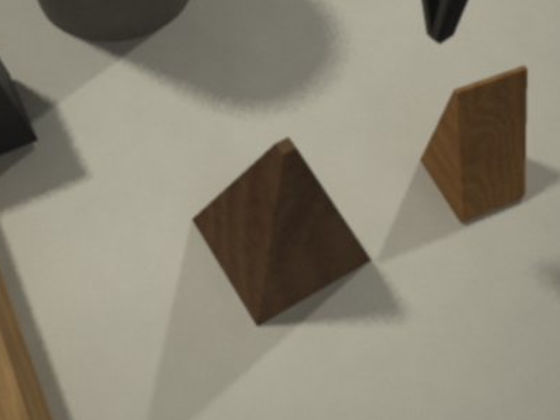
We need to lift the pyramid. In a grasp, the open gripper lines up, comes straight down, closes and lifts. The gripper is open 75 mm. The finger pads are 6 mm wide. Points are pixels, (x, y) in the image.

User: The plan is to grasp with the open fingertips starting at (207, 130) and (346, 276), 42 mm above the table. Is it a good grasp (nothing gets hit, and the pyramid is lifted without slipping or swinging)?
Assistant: Yes
